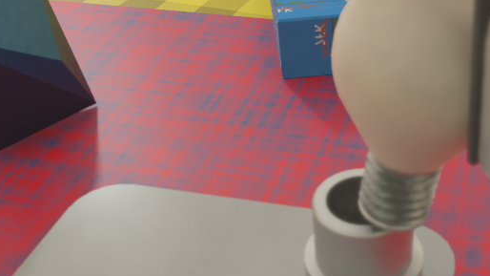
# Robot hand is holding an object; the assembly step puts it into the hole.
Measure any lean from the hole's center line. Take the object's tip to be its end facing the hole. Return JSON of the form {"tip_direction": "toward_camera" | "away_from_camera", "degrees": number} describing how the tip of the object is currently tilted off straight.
{"tip_direction": "toward_camera", "degrees": 2}
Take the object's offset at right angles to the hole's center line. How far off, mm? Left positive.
-4.9 mm
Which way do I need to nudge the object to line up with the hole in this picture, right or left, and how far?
Left, 4.9 mm
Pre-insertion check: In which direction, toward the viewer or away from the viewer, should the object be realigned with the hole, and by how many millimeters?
Away from the viewer, 3.5 mm
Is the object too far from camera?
No
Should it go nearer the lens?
No
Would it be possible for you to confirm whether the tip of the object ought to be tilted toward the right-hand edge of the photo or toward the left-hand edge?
It ought to be tilted toward the right-hand edge.
